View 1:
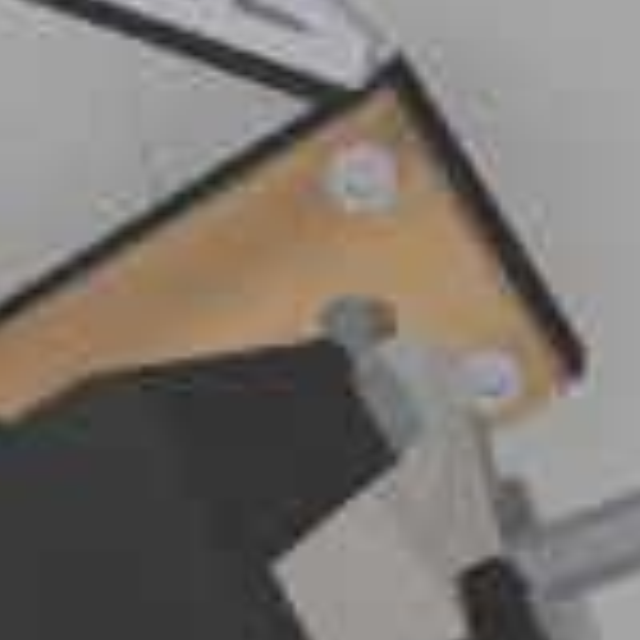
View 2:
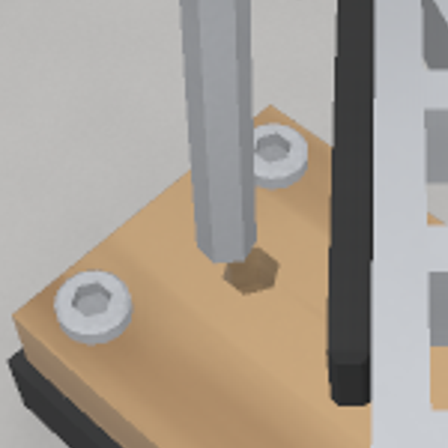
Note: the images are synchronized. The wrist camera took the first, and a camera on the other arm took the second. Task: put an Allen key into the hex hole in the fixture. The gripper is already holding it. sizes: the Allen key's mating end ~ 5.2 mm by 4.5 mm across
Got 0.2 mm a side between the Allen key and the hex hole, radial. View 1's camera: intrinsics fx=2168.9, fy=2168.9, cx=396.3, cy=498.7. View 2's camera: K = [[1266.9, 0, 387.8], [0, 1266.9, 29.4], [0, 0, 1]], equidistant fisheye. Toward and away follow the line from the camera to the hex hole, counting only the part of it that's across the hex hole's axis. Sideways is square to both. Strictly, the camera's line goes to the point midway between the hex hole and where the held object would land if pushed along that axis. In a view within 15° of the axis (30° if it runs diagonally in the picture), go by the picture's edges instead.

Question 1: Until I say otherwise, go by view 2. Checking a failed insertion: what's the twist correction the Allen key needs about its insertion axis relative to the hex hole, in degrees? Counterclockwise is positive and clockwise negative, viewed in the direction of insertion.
10.4°
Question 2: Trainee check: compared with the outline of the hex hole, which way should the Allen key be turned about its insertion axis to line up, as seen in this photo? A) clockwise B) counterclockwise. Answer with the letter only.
B
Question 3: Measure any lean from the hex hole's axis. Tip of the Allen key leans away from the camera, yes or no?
No
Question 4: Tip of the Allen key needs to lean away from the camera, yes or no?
Yes
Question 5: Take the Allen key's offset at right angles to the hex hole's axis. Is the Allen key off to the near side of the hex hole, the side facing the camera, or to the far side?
near
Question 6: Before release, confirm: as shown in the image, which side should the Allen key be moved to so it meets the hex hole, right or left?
Right
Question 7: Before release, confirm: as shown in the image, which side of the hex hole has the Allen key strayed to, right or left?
Left
